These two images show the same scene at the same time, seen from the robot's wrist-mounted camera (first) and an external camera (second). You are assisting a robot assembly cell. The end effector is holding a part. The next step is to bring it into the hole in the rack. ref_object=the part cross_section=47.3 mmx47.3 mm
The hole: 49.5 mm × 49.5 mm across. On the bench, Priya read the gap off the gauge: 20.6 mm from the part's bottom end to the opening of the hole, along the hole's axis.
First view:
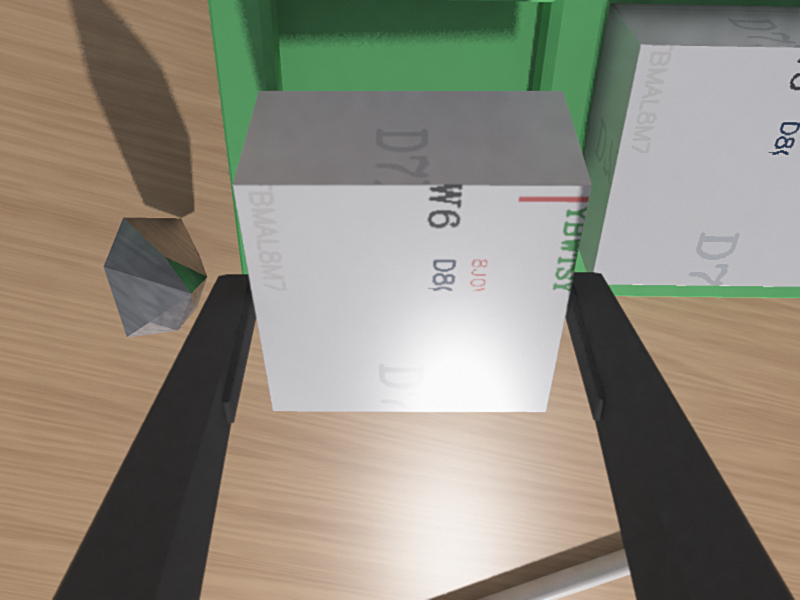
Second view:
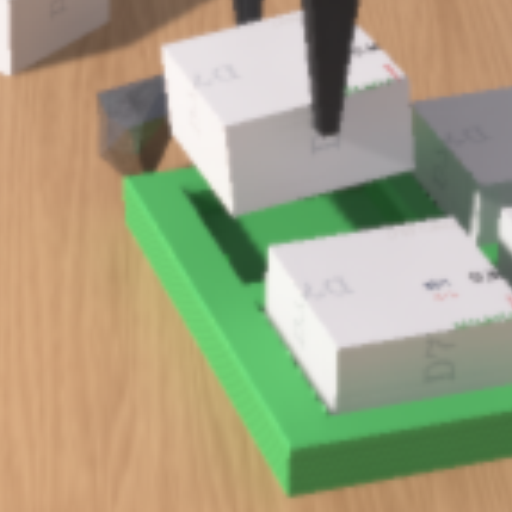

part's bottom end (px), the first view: (409, 213)
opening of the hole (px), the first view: (407, 134)
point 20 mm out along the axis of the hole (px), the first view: (409, 184)
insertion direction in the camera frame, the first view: [-0.01, -0.60, 0.80]
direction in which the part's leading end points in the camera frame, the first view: [0.00, -0.68, 0.73]
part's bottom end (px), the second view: (290, 150)
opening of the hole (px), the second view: (308, 217)
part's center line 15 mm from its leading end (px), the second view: (285, 98)
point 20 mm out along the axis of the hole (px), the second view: (310, 149)
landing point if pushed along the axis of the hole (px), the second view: (288, 220)
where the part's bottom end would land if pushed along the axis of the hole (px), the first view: (407, 159)

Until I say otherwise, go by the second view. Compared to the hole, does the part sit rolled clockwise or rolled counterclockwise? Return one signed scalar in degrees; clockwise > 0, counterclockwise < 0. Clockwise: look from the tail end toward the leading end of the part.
-1

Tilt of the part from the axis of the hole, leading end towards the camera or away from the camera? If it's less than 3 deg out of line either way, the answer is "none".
none

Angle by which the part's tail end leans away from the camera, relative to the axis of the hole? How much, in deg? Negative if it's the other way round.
-2

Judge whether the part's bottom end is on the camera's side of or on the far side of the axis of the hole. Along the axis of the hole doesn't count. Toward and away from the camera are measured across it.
camera's side

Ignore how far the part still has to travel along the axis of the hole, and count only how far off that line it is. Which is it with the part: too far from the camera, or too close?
Too close to the camera, 2 mm.

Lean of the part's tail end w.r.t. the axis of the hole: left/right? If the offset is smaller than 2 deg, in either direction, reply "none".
left

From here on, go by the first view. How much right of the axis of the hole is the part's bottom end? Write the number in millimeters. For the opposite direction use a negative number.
0
